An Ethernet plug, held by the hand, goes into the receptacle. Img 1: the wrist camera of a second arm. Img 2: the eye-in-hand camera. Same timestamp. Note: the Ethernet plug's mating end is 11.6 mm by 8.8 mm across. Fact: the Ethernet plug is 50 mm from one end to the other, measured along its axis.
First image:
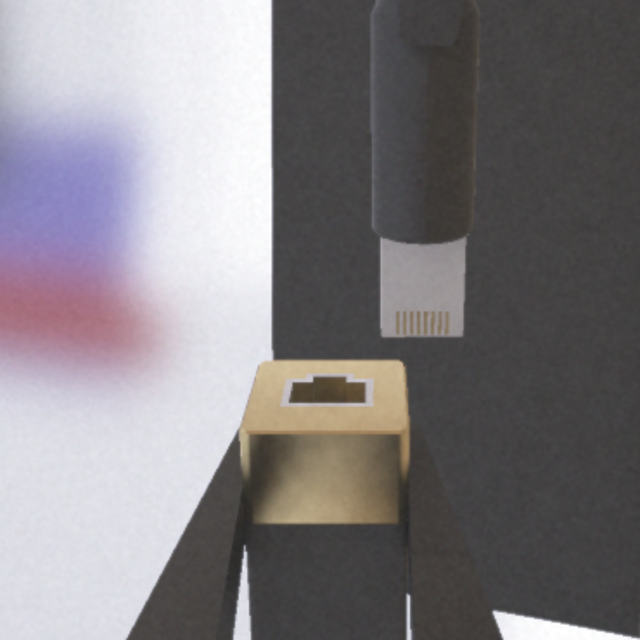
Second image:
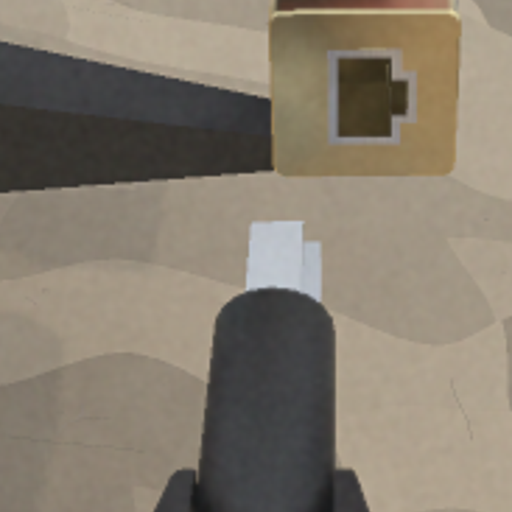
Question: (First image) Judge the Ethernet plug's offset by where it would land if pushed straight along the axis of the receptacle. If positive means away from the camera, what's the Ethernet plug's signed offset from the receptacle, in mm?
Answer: -11.5 mm
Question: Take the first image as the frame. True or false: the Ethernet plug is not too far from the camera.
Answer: True
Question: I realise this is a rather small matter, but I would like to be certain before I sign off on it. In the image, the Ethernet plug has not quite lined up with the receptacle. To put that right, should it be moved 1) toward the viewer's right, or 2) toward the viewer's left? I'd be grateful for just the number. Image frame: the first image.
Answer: 2
